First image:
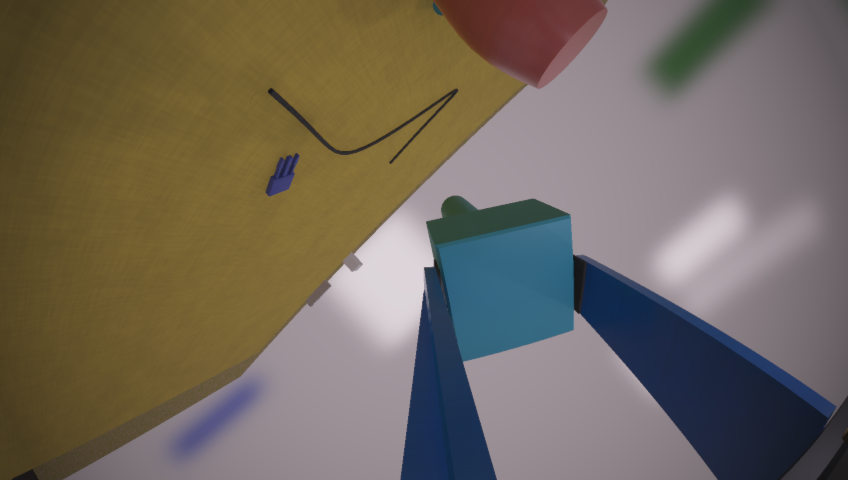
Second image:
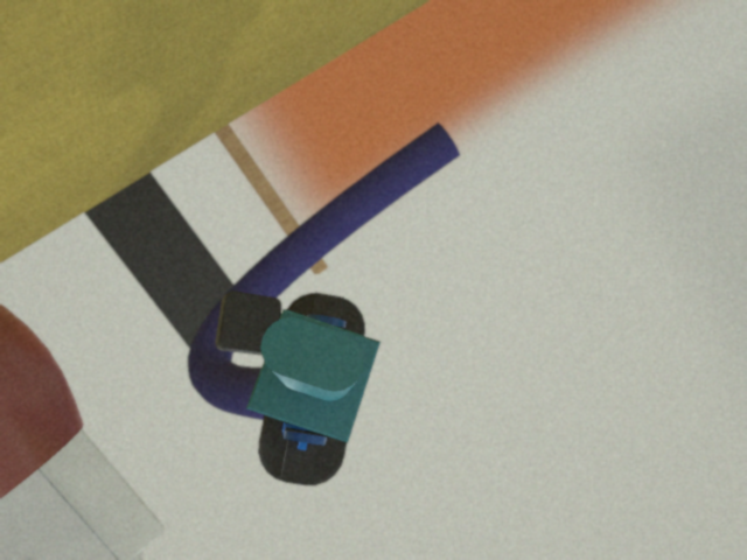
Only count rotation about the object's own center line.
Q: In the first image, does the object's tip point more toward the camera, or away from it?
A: away
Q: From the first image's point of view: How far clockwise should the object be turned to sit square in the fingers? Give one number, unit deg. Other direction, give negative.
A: 9
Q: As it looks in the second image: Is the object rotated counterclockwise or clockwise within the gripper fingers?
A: clockwise
